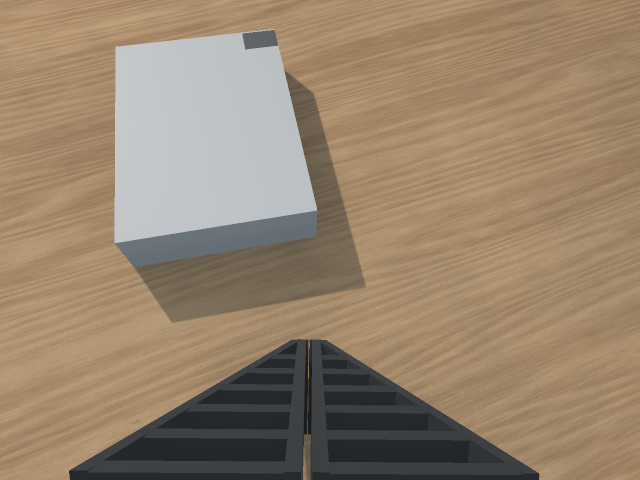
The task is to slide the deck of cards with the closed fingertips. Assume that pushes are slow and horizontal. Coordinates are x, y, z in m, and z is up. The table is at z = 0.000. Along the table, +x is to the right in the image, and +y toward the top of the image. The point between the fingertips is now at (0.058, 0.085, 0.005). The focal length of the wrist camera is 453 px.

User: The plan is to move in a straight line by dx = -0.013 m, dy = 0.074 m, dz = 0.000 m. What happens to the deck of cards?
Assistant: It slides, and turns counterclockwise by about 25° (seen from above).
